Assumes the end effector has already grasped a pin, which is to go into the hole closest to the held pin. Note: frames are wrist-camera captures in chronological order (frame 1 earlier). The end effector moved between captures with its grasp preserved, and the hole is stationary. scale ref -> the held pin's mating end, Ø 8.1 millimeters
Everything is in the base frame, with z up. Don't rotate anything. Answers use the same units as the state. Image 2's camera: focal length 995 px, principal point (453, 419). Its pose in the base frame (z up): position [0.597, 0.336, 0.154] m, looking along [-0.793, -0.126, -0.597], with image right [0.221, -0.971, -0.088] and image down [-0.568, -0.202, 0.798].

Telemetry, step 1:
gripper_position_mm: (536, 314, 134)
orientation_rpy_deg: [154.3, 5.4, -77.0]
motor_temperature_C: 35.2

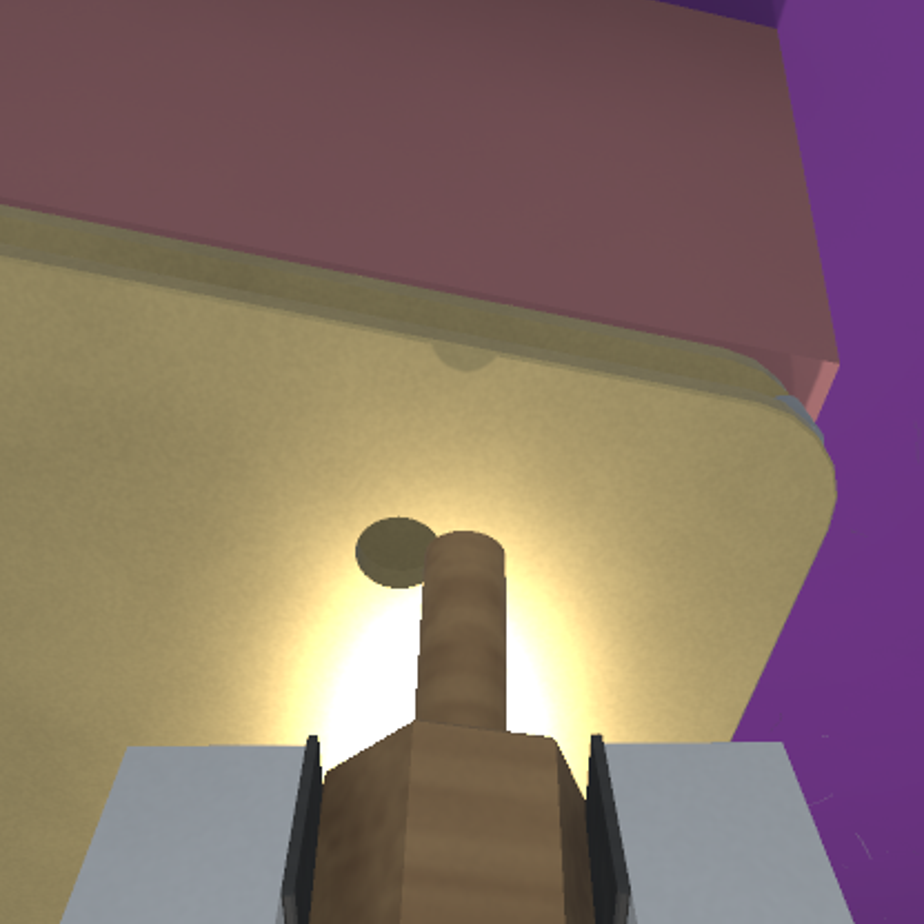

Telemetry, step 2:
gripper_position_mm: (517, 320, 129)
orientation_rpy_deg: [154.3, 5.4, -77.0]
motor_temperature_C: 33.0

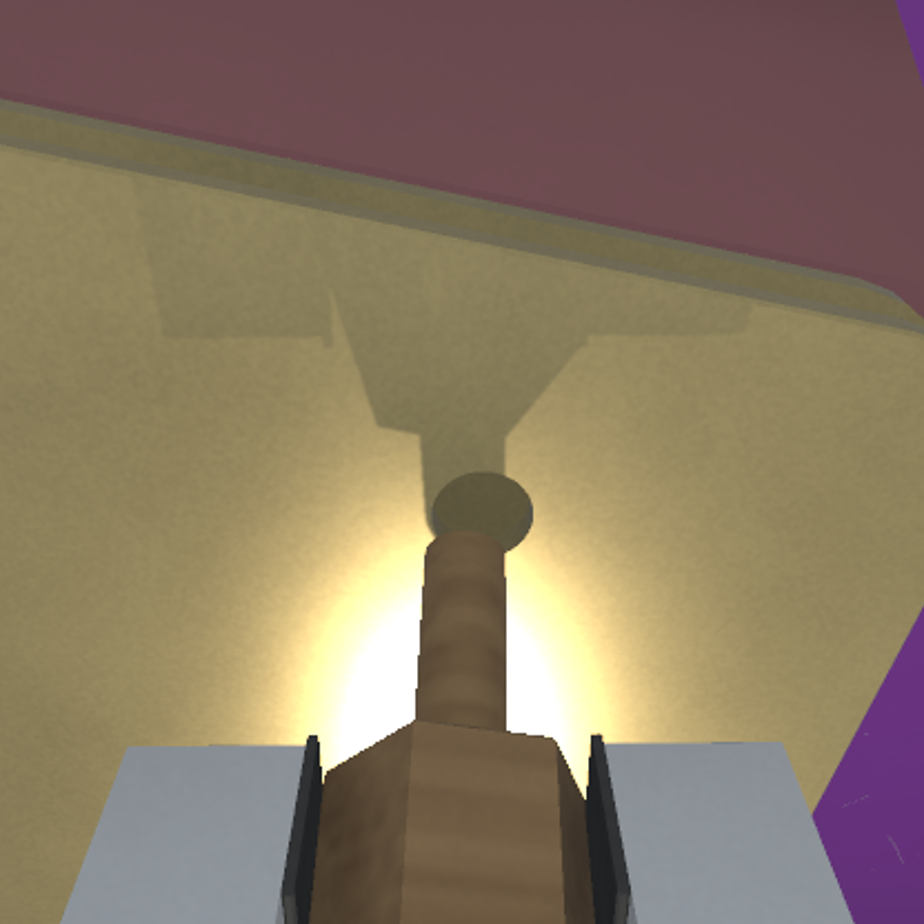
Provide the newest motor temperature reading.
33.0 C

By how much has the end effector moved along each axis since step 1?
(-19, 6, -5)

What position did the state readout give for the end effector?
(517, 320, 129)

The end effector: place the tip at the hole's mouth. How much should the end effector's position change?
(1, -1, -4)
